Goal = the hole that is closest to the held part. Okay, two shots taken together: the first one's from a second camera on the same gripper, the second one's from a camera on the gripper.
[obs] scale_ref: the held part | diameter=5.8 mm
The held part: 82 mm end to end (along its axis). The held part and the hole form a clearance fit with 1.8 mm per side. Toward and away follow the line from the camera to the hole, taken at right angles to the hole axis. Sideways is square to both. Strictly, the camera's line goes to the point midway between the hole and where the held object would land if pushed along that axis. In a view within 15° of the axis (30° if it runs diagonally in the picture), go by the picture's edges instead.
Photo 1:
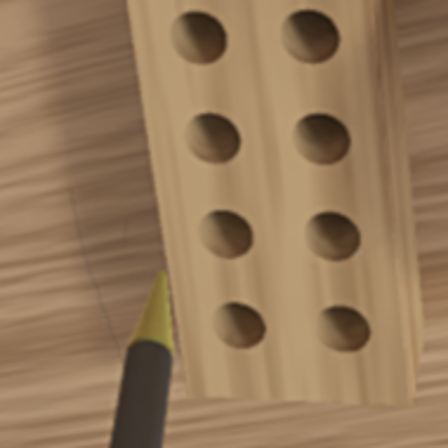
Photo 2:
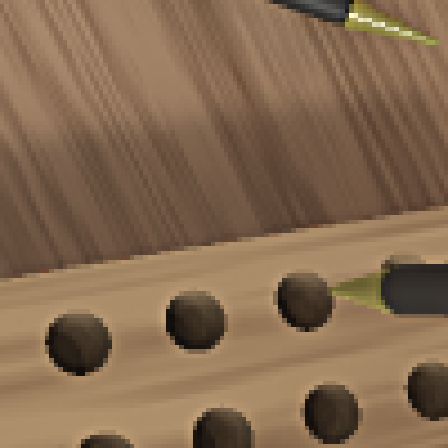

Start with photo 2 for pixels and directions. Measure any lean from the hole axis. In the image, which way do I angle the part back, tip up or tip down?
Tip down
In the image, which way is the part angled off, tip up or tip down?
Tip up
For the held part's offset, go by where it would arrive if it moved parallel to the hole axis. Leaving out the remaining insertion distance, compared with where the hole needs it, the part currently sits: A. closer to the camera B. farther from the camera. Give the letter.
B
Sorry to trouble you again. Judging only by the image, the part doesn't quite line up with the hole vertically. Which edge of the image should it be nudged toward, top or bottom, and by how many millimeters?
Top, 5 mm
